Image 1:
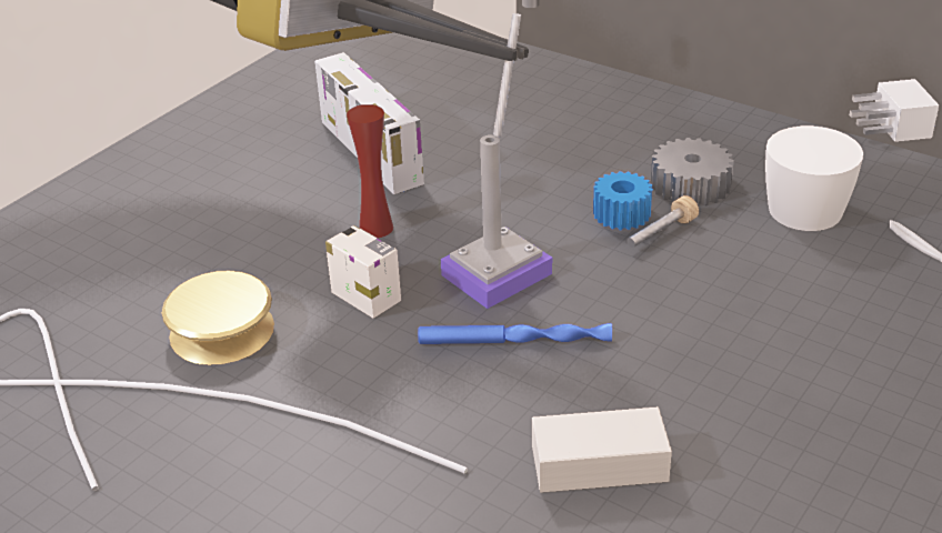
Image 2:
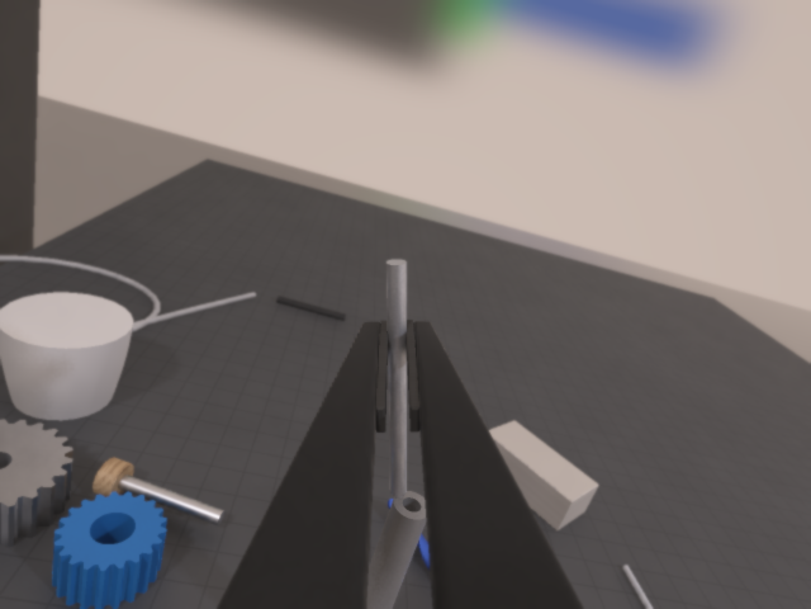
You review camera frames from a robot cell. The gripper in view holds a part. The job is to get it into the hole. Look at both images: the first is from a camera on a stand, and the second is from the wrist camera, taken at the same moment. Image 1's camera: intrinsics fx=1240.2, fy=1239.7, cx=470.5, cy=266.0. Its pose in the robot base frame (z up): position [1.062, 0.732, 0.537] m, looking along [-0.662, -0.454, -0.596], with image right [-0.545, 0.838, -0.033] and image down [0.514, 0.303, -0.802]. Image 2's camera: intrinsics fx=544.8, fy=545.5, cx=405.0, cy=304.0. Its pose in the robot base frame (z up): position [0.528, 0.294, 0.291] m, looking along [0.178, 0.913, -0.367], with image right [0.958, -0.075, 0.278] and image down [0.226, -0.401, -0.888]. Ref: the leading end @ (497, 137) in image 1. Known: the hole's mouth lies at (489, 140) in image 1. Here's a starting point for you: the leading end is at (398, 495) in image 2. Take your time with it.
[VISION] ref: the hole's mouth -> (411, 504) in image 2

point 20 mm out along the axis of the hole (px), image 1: (488, 108)
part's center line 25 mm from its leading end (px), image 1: (504, 94)
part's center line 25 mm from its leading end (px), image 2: (397, 420)
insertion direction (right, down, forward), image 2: [-0.28, 0.89, 0.37]
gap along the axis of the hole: 0.3 mm
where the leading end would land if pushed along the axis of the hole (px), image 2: (398, 496)
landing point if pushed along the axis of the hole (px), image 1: (497, 138)
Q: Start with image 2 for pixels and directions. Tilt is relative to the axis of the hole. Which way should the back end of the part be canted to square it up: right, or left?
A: It should be canted right.
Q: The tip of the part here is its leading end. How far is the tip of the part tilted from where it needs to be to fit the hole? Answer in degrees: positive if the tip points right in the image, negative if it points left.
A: +16°
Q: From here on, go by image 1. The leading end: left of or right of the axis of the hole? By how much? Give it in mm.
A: right, 4.0 mm
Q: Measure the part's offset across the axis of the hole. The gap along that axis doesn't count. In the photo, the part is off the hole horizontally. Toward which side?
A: The right side
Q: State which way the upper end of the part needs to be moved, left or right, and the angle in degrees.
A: Left, 10 degrees
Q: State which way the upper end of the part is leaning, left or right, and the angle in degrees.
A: Right, 10 degrees
